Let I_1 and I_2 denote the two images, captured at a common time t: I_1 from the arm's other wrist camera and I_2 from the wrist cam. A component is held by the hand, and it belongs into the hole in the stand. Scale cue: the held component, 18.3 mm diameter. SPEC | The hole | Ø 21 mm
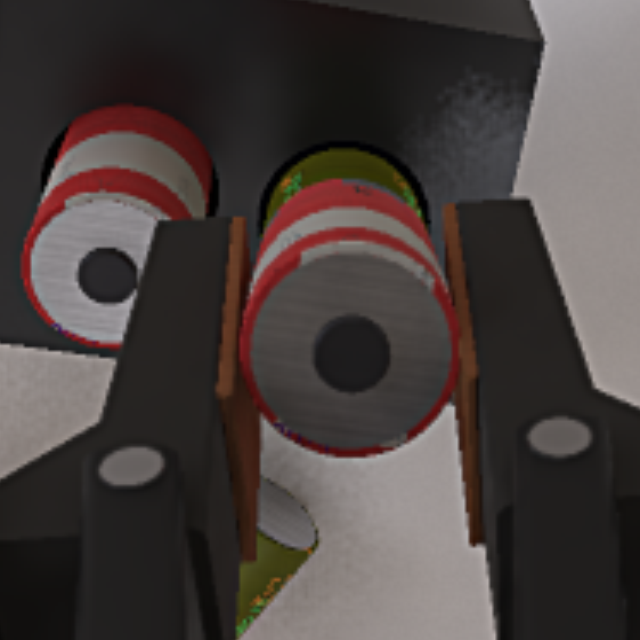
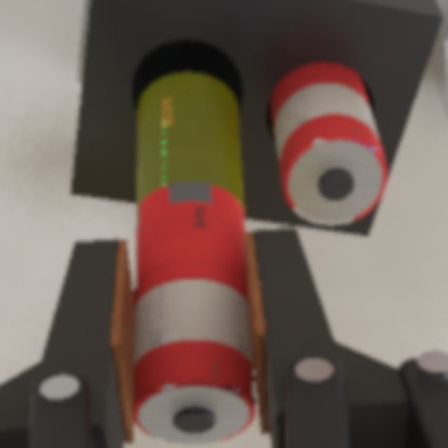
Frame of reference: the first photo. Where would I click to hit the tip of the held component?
(344, 226)

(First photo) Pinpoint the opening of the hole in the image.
(344, 222)

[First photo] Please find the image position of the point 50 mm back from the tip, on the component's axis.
(349, 314)

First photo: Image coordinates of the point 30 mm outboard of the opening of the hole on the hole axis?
(347, 333)

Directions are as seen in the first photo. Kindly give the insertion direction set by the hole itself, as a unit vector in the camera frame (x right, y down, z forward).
[-0.08, -0.48, 0.87]

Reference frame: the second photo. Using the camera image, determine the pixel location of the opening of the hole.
(187, 92)

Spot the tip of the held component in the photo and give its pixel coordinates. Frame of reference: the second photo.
(188, 110)

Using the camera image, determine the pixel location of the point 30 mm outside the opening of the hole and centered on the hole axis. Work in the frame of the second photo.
(190, 180)

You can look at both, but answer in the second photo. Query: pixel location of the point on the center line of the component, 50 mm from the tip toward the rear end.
(192, 333)

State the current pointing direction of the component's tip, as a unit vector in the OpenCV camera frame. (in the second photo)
[-0.06, -0.83, 0.56]

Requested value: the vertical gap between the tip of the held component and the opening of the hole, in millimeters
4.4 mm

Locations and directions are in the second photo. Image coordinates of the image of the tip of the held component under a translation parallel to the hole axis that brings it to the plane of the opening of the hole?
(188, 99)

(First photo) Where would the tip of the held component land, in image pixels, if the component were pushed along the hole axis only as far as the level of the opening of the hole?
(343, 212)

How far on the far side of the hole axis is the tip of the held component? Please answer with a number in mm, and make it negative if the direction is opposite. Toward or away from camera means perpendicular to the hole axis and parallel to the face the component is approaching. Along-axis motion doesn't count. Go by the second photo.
+1.4

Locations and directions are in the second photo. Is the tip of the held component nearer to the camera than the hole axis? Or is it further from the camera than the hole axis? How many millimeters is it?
Further, 1.4 mm

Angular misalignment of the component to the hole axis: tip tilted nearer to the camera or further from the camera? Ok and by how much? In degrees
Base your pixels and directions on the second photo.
Nearer, 13.8 degrees
